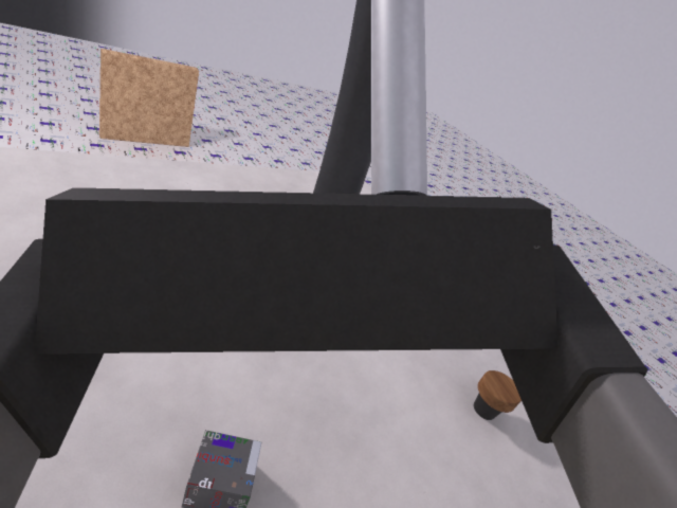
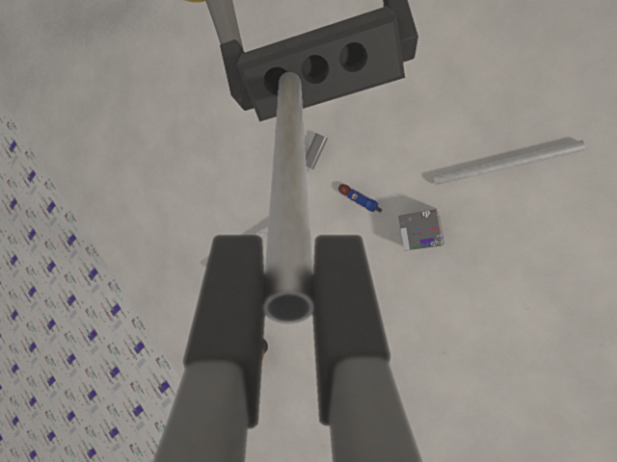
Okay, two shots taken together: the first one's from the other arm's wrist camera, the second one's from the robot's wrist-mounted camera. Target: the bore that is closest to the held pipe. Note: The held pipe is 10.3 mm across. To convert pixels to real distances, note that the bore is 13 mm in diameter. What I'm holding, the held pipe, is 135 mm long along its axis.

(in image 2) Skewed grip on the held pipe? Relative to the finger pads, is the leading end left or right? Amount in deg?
0.3° right

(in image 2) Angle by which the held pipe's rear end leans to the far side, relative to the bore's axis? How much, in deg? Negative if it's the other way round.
0.5

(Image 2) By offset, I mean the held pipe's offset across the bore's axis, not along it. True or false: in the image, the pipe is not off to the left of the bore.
True

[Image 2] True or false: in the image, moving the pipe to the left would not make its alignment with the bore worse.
True
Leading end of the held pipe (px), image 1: (399, 197)
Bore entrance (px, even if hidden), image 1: (431, 208)
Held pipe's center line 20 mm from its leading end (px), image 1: (398, 93)
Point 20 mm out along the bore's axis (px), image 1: (429, 101)
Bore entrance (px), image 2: (277, 81)
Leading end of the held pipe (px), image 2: (290, 83)
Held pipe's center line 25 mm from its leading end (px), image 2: (289, 102)
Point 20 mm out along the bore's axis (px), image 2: (276, 95)
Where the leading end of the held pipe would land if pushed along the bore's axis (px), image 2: (290, 81)
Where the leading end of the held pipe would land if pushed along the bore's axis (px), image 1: (399, 209)

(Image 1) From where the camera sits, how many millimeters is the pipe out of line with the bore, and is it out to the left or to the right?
6 mm, to the left

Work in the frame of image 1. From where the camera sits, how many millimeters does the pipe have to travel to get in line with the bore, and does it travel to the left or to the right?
6 mm, to the right
